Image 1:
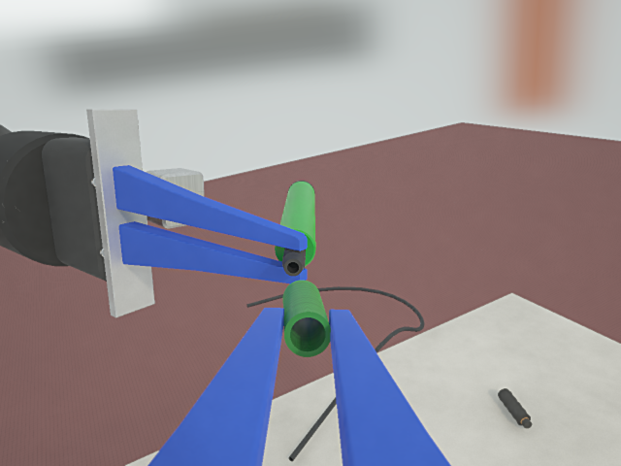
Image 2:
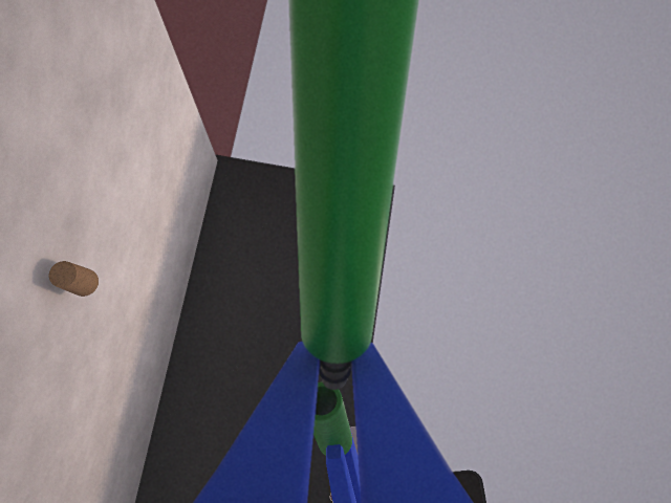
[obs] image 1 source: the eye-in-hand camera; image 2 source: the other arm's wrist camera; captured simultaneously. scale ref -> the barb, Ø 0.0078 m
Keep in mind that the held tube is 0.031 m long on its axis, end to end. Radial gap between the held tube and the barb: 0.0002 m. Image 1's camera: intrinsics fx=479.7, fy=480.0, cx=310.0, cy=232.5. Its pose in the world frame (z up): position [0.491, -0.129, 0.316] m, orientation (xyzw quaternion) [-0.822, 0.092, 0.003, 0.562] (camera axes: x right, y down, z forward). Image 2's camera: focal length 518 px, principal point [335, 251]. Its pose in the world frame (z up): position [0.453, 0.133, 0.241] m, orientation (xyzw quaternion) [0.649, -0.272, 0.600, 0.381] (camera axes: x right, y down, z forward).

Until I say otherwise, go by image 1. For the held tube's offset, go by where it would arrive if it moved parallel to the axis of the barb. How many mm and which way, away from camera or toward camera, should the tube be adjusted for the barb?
2.7 mm toward the camera.
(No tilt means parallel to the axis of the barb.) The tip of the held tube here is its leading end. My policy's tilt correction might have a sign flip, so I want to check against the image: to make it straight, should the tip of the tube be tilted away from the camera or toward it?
The tip should be tilted toward the camera.
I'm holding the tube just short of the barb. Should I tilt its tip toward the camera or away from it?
Toward the camera.
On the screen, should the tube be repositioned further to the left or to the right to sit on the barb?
It should be repositioned further to the left.
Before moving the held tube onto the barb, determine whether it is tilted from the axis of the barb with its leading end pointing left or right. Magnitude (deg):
Left, 3°
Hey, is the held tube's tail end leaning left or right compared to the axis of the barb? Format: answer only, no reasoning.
Right
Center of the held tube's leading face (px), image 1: [301, 297]
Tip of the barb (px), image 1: [293, 267]
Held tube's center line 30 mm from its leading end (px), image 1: [307, 333]
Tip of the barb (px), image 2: [334, 378]
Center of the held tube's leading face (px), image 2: [321, 400]
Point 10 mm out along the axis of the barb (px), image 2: [333, 397]
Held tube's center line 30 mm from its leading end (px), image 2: [334, 439]
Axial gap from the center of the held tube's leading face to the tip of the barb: 17.6 mm
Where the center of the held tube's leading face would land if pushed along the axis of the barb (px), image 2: [322, 366]
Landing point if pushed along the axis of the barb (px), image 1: [302, 276]
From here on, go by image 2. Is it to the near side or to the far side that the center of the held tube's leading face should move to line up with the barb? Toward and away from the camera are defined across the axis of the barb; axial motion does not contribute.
Near side
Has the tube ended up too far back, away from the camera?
Yes
